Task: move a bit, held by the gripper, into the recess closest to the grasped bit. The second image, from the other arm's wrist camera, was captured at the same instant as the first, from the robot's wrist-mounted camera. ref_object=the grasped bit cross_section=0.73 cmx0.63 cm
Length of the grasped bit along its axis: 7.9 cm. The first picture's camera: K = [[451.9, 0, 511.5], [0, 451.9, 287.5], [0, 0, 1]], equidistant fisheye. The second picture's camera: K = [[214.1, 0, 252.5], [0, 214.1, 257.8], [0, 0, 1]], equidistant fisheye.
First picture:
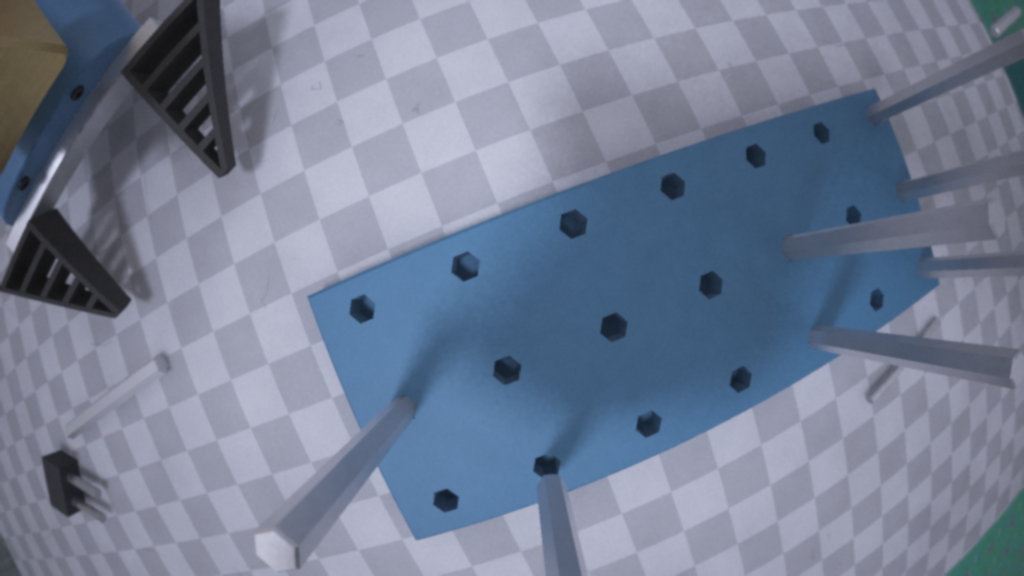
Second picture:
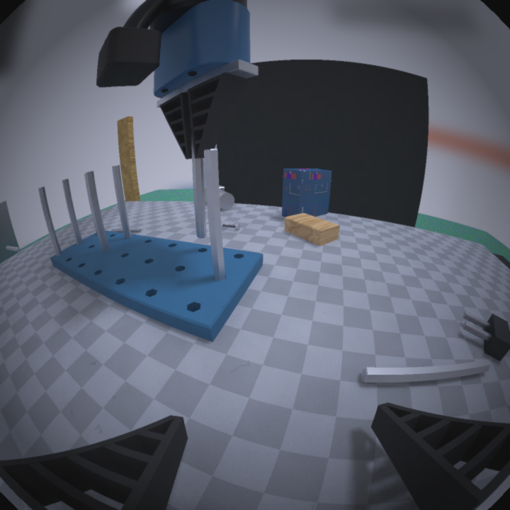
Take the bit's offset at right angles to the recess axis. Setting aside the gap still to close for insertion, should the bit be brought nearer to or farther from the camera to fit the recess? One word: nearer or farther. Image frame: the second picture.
nearer

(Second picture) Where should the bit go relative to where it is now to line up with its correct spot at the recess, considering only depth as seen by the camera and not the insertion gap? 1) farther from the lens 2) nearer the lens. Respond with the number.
2

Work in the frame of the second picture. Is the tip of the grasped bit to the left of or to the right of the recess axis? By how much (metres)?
0.001 m right

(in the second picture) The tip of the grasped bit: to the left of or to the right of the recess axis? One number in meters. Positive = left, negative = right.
-0.001

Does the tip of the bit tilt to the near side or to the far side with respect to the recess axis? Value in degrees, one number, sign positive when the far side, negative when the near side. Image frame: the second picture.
-0.7

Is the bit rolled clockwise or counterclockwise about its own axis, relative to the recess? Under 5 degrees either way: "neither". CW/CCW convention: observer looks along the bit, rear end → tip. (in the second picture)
Clockwise
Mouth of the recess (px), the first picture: (546, 466)
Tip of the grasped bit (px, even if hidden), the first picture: (551, 485)
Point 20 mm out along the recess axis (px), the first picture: (553, 499)
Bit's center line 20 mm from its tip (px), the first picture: (558, 527)
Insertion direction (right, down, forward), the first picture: [0.00, 0.00, 1.00]
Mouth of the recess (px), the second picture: (202, 250)
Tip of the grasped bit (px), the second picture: (201, 236)
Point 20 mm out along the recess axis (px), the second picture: (199, 224)
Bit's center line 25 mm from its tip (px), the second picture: (199, 202)
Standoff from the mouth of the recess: 0.010 m
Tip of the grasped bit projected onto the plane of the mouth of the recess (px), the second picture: (203, 249)
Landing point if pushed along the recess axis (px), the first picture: (547, 469)
